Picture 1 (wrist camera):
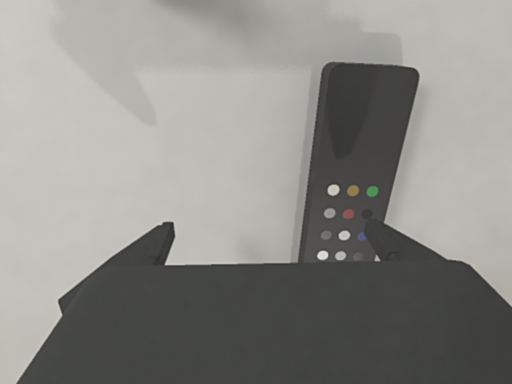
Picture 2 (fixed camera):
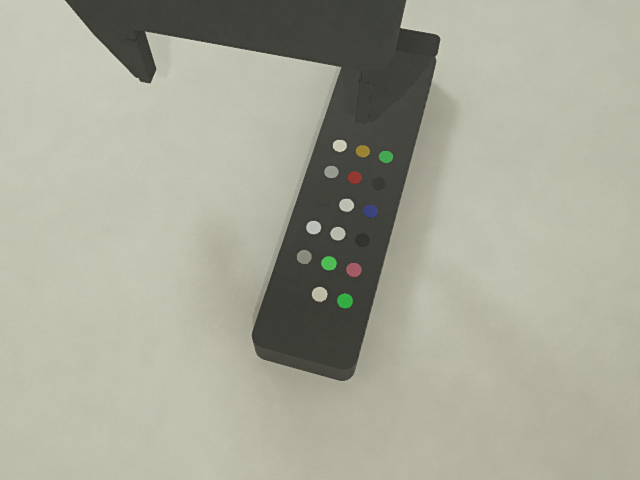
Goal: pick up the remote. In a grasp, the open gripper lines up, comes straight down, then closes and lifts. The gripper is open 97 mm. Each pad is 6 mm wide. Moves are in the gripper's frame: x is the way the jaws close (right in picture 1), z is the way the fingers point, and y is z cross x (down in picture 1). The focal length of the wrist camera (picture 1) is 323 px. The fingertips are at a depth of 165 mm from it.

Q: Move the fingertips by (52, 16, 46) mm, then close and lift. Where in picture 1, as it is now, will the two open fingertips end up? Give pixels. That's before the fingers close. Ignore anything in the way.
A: (270, 211) and (415, 209)

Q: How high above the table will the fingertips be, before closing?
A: 9 mm

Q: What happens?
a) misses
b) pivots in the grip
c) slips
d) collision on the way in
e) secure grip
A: e
